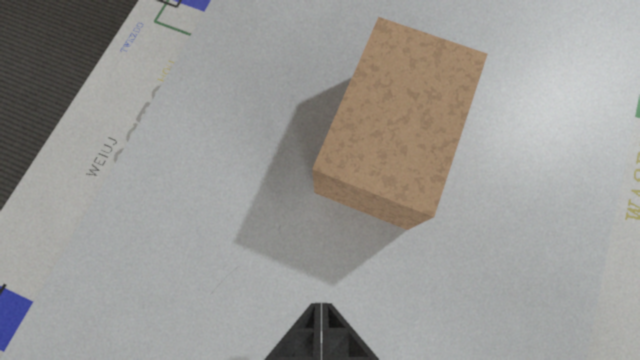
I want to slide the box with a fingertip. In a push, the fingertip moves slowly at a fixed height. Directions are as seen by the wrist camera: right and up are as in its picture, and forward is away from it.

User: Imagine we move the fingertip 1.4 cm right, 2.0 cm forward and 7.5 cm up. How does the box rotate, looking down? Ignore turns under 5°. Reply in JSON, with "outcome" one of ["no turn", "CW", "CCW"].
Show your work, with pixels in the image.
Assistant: The push goes from [321, 313] to [354, 121].
In the image, it goes mostly up.
The center of mass is at [393, 129]. Projected to the push's height, it's at [401, 113].
The push's line passes left of the center of mass.
Pushing up, left of the center of mass, turns it clockwise.
Answer: {"outcome": "CW"}

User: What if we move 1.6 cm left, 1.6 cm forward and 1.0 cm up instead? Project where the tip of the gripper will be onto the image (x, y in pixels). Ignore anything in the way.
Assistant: [283, 274]

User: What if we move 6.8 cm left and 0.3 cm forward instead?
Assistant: [143, 310]
